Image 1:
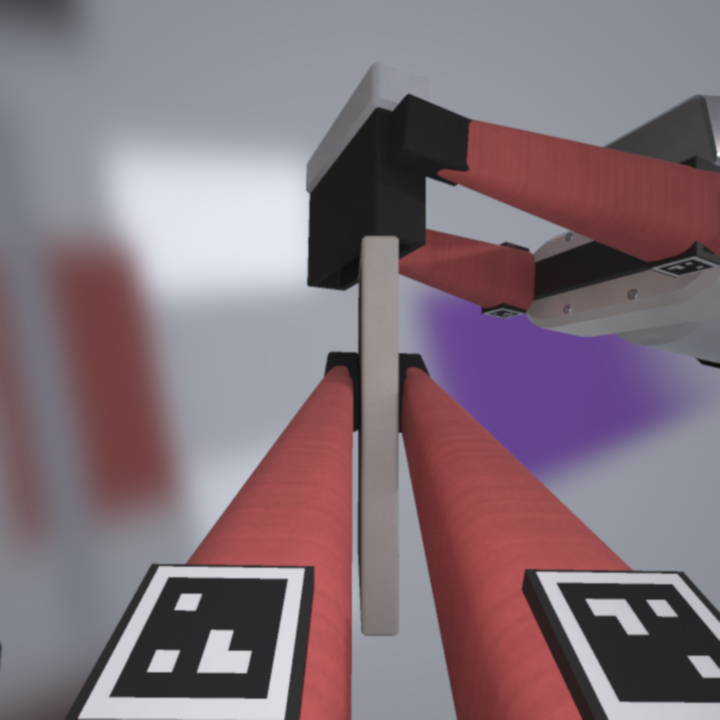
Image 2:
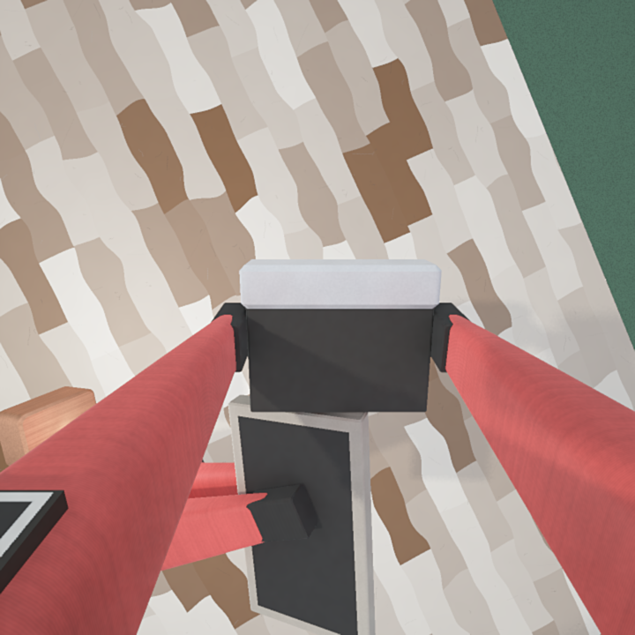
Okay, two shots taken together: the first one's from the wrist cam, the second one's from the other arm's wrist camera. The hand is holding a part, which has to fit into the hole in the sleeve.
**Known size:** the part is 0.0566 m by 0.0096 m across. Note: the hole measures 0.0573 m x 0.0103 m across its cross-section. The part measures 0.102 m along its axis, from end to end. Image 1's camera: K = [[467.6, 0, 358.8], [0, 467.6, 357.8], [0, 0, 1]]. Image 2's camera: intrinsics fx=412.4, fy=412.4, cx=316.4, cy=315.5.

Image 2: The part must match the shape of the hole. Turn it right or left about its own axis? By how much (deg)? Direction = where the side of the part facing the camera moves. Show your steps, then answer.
Across its tip, its midline runs from x=234, y=398 to x=363, y=415
Matched to the hole, that would run from x=223, y=409 to x=366, y=402
So it's rolled about 23° left
Final answer: Right, 23°
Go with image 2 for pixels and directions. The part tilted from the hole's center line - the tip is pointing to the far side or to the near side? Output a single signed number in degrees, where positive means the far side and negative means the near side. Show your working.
Tip at x=294, y=406
50 mm back along its center line: x=303, y=518
If it were straight, that would be at x=296, y=515
The difference has a component of 3.3 px to the near side
At about 1.75 px/mm, that's 3.3 / 1.75 = 1.9 mm
Its rear end leans asin(1.9 / 50) = 2° that way, so its tip points to the far side
Final answer: 2
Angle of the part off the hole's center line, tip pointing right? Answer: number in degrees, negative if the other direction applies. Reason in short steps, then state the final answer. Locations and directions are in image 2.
Tip at x=294, y=406
50 mm back along its center line: x=303, y=518
If it were straight, that would be at x=296, y=515
The difference has a component of 6.9 px right
At about 2.41 px/mm, that's 6.9 / 2.41 = 2.9 mm
Its rear end leans asin(2.9 / 50) = 3° that way, so its tip points left
Final answer: -3
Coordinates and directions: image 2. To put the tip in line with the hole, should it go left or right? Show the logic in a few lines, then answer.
Tip at x=294, y=406, hole at x=337, y=402
Gap along the axis ≈ 2.2 mm
Pushed straight in, it lands at x=294, y=400
Its miss has a component of 42.8 px left
Scale that way ≈ 2.61 px/mm
Offset = 42.8 / 2.61 = 16.4 mm
Final answer: Right
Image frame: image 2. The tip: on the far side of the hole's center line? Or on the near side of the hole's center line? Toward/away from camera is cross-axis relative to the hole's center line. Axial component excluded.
Far side
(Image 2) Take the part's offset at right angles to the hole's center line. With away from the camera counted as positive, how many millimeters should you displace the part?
-1.2 mm
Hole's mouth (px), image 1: x=357, y=268
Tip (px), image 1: x=374, y=261
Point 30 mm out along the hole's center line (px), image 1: x=356, y=353
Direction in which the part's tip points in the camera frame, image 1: [0.00, -1.00, 0.03]
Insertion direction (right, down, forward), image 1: [0.01, -0.99, 0.10]
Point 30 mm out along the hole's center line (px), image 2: x=336, y=470
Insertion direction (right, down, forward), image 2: [0.00, -0.97, -0.25]
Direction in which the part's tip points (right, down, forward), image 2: [-0.06, -0.98, -0.21]
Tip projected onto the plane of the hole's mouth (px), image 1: x=374, y=254
